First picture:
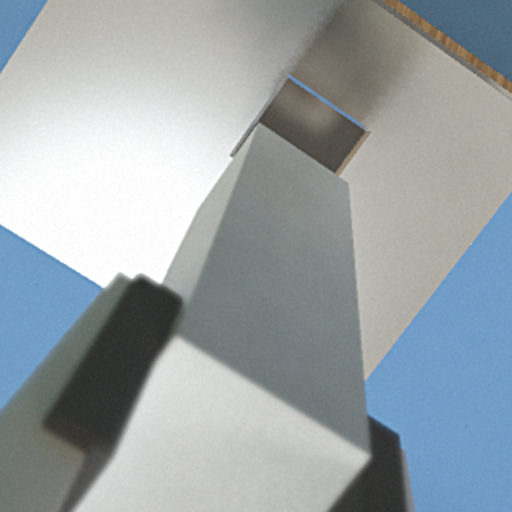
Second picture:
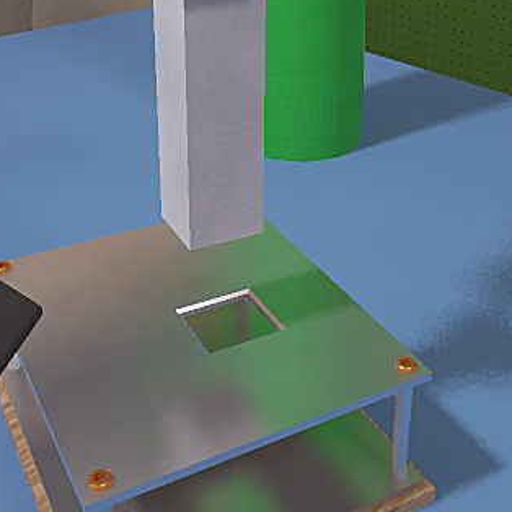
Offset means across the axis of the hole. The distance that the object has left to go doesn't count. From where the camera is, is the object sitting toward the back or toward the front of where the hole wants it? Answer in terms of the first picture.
back
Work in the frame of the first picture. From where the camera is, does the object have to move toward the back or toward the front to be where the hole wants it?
front
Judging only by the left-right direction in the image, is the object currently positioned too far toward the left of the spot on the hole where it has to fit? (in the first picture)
Yes
